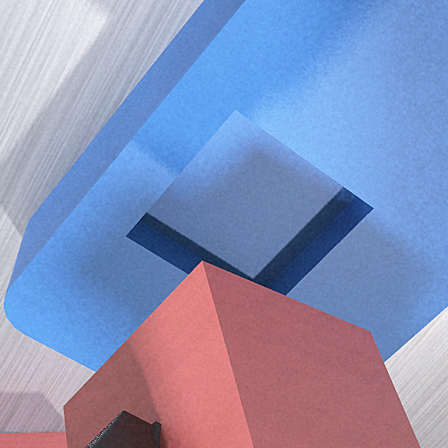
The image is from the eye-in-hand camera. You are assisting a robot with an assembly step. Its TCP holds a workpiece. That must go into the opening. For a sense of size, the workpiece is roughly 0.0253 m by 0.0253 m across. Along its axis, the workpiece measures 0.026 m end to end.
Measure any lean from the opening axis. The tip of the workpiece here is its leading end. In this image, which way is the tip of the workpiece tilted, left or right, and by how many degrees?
Left, 10 degrees
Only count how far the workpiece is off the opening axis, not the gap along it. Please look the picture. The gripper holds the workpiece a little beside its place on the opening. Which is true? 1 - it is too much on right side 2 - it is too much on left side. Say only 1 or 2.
2
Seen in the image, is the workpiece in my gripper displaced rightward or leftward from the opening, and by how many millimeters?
Leftward, 4.9 mm
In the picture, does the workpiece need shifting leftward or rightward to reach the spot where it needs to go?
It needs shifting rightward.
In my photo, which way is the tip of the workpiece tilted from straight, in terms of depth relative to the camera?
Toward the camera
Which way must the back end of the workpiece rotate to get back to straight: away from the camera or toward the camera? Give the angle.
Toward the camera, 11°
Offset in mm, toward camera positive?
6.7 mm
